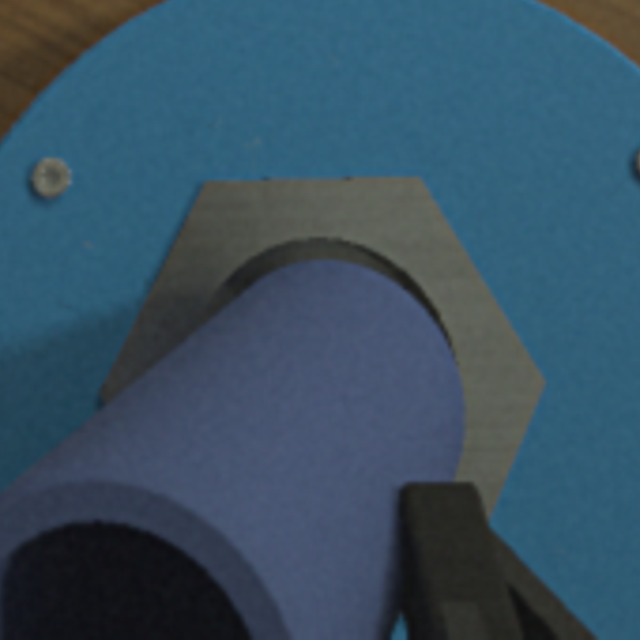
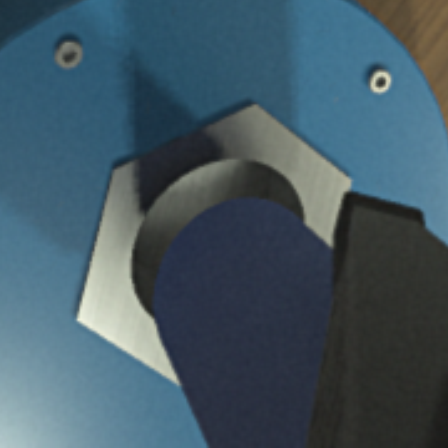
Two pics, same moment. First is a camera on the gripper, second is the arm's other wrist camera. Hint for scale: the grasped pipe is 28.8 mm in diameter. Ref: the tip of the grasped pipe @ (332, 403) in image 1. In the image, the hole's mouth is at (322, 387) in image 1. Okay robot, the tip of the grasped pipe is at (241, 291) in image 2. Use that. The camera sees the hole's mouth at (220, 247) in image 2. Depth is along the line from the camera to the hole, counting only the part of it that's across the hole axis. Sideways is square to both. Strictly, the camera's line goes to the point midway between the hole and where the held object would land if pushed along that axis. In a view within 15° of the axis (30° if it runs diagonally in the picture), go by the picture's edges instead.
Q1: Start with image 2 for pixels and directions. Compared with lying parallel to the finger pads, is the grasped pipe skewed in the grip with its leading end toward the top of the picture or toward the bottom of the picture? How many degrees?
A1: 16 degrees down

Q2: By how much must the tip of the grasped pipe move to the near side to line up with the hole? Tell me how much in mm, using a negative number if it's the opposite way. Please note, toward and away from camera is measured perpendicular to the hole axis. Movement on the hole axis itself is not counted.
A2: -0.4

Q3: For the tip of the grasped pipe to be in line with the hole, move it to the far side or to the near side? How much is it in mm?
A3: 0.4 mm to the far side

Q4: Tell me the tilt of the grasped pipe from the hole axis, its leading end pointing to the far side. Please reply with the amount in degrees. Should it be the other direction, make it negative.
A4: +18

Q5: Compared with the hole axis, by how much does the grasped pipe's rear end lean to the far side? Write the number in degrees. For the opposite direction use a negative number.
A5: -18
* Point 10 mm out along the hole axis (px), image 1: (329, 394)
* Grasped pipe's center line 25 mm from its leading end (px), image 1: (282, 471)
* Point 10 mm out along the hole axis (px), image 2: (238, 280)
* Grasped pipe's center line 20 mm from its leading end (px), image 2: (271, 333)
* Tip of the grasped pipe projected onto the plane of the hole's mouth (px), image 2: (217, 246)
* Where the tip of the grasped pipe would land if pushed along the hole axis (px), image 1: (322, 392)

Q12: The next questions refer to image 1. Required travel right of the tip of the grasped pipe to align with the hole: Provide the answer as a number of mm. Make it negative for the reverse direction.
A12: 0.0
